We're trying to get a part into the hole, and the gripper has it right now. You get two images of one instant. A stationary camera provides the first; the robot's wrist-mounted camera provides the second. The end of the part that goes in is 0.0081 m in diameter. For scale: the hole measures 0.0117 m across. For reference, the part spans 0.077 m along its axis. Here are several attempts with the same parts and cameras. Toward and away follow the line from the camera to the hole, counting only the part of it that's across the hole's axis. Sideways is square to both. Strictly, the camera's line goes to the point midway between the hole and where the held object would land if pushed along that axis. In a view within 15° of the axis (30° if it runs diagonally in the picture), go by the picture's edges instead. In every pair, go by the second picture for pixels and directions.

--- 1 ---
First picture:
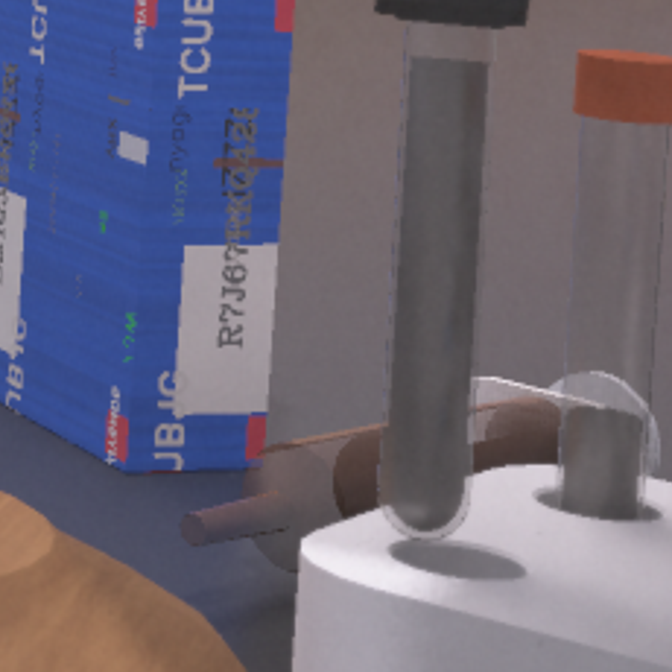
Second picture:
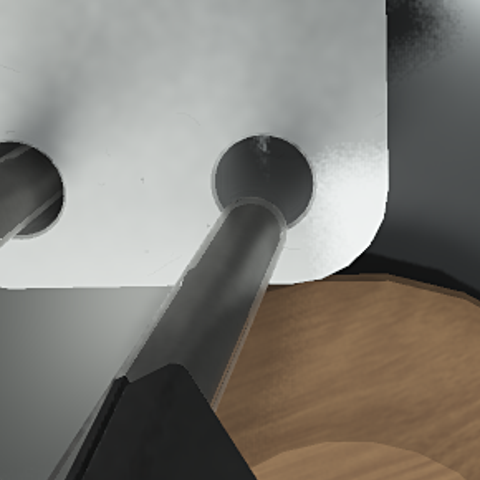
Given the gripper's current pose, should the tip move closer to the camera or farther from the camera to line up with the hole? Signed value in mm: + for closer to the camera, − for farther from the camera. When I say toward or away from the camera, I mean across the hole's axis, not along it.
4

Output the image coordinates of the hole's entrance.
[263, 184]

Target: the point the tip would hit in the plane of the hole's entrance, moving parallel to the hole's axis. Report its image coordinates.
[258, 217]

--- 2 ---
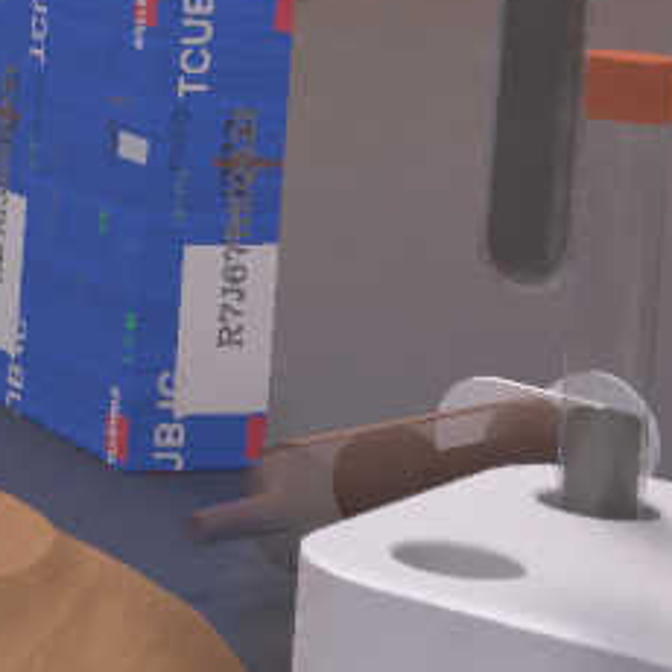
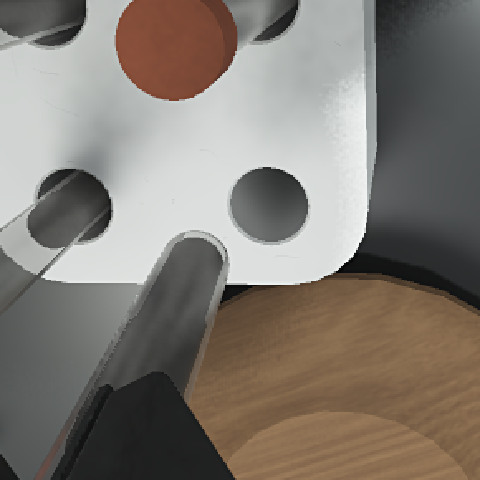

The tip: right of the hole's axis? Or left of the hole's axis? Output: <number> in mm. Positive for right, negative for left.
-5

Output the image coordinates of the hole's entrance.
[268, 206]

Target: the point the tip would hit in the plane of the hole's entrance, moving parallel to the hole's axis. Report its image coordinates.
[237, 192]
